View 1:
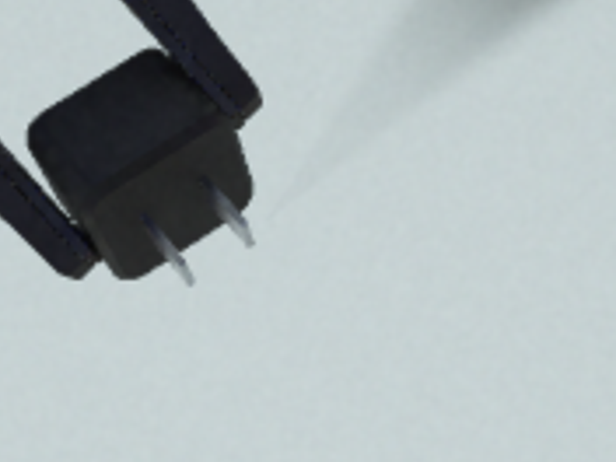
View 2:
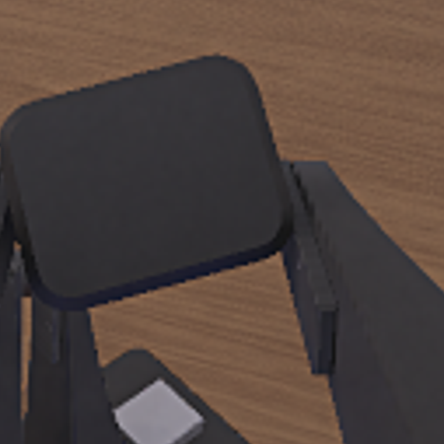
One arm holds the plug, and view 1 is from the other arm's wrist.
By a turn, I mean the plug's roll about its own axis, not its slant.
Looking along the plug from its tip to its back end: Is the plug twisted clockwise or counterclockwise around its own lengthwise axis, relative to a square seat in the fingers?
Clockwise
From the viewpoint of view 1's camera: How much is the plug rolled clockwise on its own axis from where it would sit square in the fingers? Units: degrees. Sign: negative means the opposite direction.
15
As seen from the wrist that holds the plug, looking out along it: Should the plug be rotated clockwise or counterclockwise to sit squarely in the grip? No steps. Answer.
Clockwise
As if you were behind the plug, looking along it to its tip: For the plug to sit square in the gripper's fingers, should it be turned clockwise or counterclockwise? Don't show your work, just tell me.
Clockwise
